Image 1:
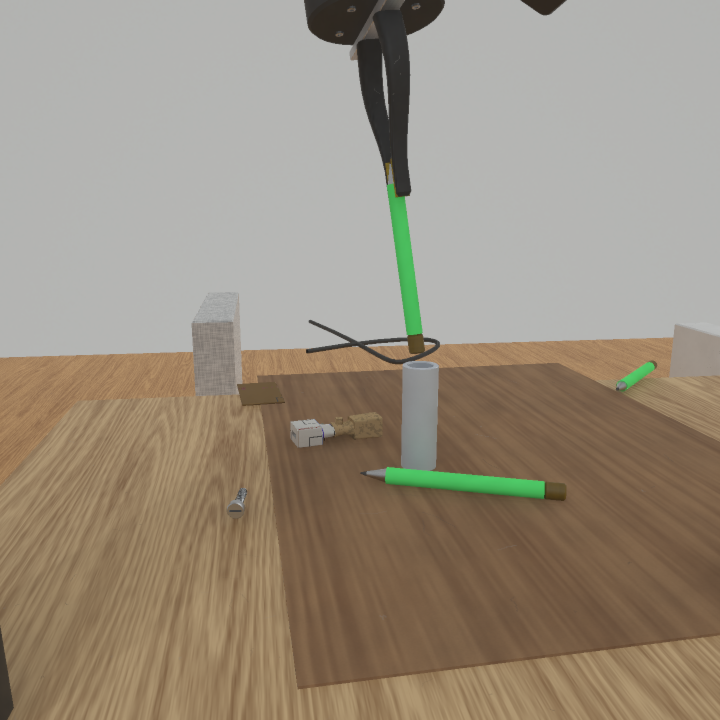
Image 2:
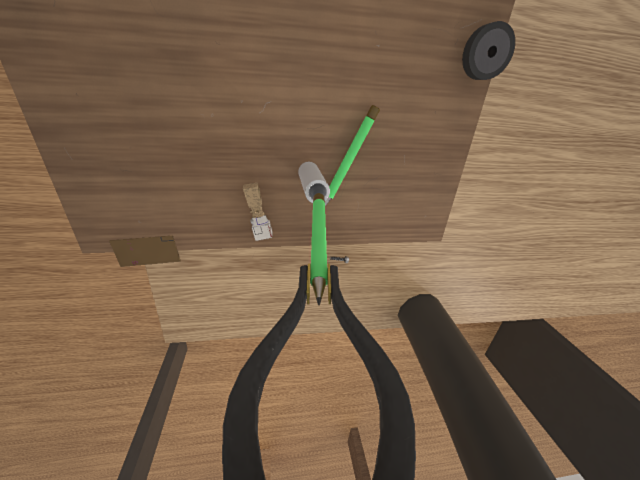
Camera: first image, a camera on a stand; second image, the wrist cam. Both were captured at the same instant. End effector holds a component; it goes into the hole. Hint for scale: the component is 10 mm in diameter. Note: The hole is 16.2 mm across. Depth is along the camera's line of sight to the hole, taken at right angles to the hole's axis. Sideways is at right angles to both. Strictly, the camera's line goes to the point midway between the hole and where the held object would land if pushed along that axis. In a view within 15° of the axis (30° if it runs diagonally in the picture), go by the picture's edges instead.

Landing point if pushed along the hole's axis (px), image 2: [317, 194]
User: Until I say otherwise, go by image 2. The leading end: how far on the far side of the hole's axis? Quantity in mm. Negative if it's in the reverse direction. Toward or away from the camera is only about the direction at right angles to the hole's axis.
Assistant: 2
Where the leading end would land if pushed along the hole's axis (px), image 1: [417, 364]
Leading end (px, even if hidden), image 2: [318, 197]
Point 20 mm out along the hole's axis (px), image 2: [321, 200]
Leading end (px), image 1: [417, 353]
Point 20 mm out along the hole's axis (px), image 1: [421, 333]
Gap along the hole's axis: 8 mm
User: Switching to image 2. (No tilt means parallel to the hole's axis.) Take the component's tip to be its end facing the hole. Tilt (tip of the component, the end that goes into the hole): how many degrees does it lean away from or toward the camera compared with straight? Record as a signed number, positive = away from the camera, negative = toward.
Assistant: -2°
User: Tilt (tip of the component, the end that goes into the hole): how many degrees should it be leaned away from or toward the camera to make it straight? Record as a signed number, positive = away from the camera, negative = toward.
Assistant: 2°
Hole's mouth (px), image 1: [420, 364]
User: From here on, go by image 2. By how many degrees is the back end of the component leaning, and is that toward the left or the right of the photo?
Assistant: 11°, toward the left.
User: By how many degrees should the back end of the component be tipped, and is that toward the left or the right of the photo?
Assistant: 11°, toward the right.
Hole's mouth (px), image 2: [317, 192]
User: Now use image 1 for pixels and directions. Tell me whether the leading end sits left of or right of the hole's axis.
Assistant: Left
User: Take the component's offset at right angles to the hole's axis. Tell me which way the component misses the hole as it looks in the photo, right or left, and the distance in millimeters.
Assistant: Left, 2 millimeters
